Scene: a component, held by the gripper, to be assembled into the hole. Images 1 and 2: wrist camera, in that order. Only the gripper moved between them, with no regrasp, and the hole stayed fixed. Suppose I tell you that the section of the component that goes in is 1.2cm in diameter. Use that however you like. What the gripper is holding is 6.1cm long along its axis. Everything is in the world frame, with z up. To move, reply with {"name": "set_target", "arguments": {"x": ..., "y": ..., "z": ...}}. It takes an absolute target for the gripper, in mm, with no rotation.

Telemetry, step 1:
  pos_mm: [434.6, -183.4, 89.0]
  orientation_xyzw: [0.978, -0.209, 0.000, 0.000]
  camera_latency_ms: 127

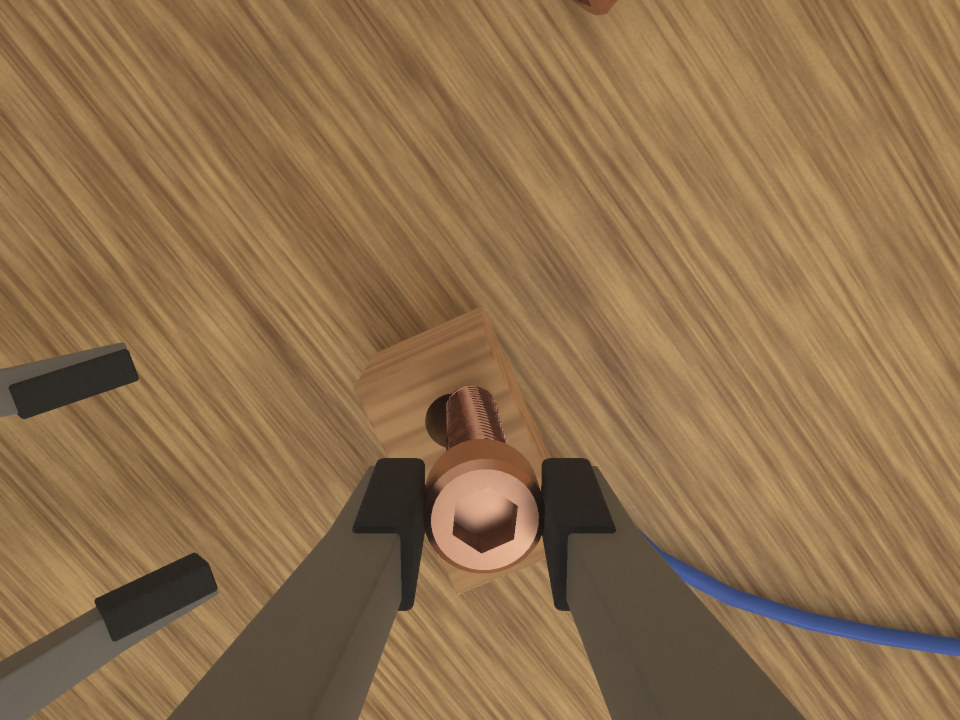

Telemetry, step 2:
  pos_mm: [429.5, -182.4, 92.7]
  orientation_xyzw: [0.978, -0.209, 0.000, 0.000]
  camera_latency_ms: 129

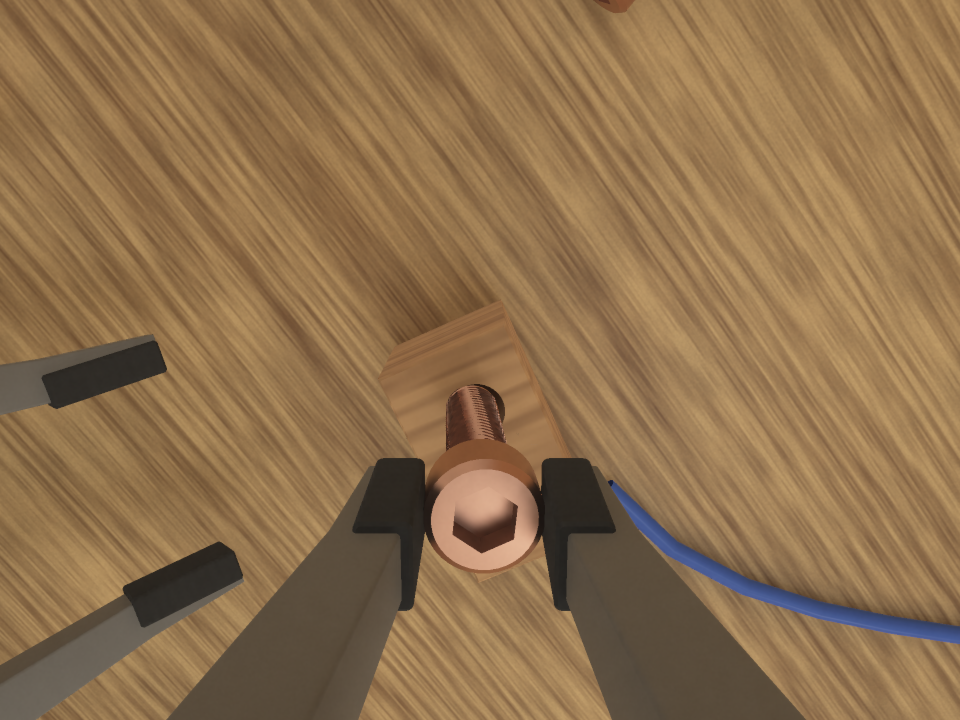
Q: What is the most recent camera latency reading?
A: 129 ms

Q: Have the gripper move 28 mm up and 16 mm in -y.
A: {"name": "set_target", "arguments": {"x": 429.5, "y": -198.4, "z": 120.7}}
